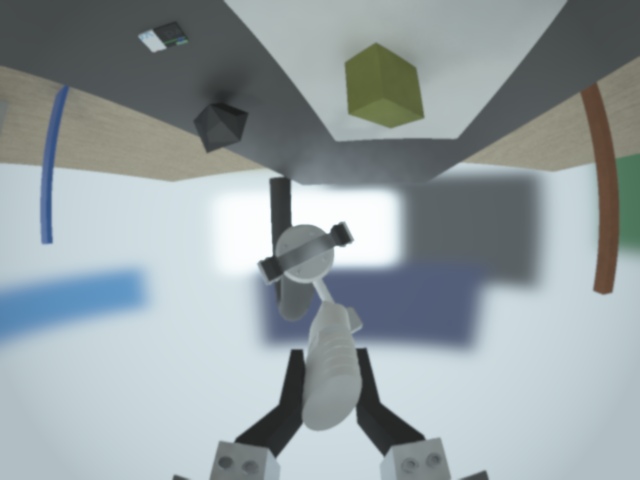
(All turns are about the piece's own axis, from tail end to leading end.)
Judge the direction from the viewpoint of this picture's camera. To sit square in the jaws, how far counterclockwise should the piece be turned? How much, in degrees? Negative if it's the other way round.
23
